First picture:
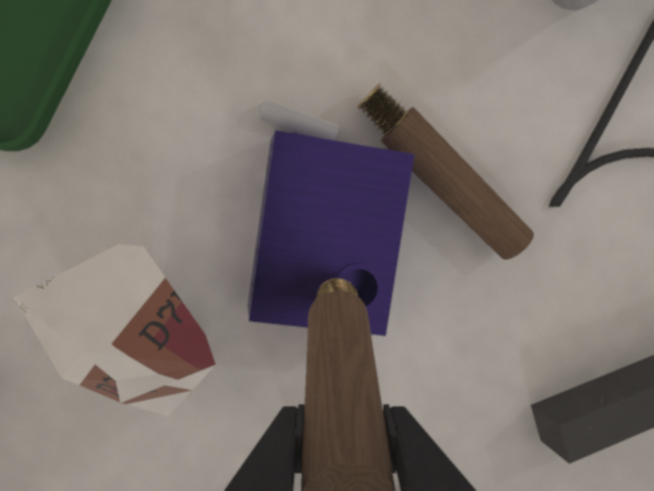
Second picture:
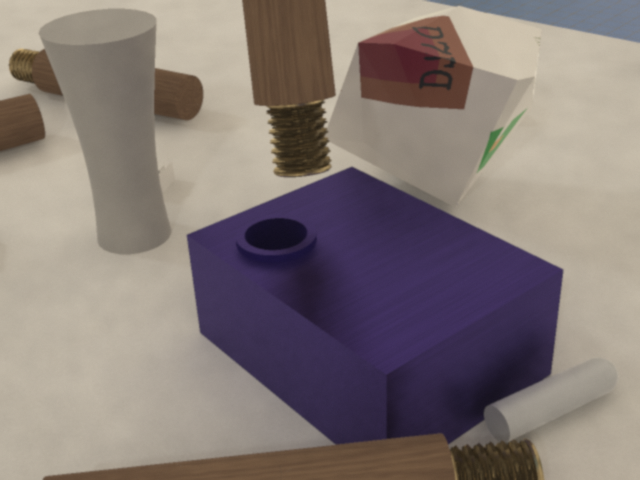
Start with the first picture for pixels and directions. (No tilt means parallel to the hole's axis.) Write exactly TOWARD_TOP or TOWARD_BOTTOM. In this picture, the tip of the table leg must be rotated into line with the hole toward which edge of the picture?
TOWARD_BOTTOM
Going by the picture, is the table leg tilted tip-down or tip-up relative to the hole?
tip-up
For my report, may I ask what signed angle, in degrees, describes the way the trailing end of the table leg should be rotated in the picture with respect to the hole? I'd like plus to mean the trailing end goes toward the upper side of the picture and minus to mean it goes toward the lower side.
+13°
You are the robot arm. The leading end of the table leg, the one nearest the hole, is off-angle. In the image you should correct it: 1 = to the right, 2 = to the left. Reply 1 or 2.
2
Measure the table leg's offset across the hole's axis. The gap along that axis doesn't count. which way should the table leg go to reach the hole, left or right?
right
